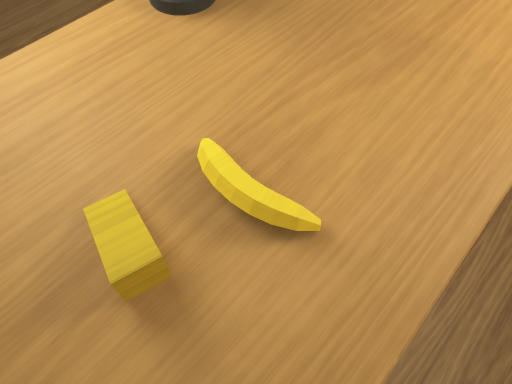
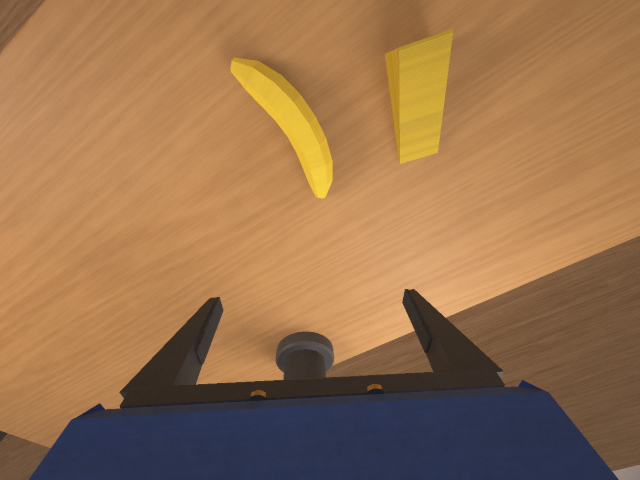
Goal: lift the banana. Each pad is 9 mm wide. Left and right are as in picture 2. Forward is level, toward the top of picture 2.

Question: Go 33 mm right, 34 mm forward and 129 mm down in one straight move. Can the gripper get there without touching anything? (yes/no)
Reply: yes
